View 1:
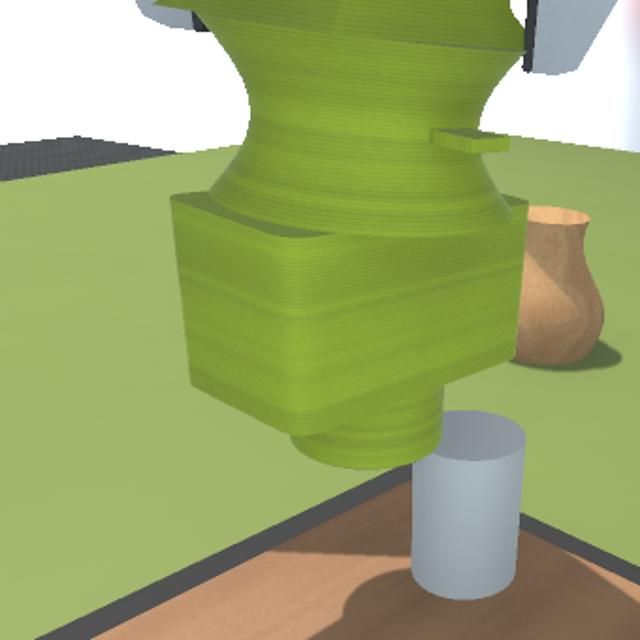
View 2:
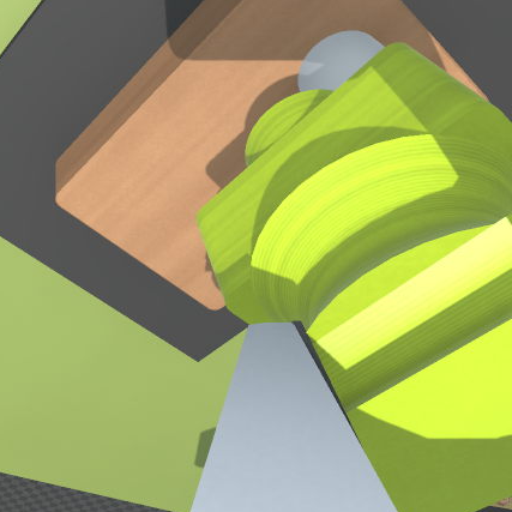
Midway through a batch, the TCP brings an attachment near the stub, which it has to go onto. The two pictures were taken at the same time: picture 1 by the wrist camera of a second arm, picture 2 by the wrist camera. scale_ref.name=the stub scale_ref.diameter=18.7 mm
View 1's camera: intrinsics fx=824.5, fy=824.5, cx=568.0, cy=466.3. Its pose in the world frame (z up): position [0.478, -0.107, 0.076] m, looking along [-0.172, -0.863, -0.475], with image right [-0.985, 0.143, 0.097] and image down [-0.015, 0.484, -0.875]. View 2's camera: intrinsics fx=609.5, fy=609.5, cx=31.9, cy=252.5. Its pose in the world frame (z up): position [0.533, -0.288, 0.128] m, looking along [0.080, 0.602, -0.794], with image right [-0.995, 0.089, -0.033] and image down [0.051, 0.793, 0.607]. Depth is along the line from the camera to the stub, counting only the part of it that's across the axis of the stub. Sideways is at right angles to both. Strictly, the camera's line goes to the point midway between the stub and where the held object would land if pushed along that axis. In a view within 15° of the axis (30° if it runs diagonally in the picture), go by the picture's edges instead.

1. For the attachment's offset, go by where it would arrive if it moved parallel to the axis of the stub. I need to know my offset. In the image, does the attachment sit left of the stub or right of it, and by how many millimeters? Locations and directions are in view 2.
Left of it, 14 mm

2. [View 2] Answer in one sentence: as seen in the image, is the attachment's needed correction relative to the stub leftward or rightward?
Its needed correction is rightward.

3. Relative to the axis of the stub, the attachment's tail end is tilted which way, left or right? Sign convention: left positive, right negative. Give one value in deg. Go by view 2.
-1

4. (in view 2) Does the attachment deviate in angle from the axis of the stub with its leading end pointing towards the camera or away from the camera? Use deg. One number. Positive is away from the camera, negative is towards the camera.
-1

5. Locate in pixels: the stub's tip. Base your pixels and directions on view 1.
[469, 433]

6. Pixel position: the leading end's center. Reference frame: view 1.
[367, 434]

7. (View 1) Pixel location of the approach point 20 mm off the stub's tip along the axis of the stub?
[475, 318]

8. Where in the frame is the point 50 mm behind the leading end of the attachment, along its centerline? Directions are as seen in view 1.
[367, 91]

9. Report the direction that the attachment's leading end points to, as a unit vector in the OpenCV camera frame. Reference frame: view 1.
[-0.12, 0.87, 0.47]

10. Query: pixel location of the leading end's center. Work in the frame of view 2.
[303, 143]

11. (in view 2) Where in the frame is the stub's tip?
[389, 121]

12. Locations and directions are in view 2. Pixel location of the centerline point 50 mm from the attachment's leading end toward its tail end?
[428, 313]

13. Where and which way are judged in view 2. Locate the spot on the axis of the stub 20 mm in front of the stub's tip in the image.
[440, 172]

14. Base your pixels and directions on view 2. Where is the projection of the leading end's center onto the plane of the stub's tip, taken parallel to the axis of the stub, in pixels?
[302, 141]

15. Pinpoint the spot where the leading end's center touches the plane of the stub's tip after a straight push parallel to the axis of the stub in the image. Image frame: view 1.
[367, 440]
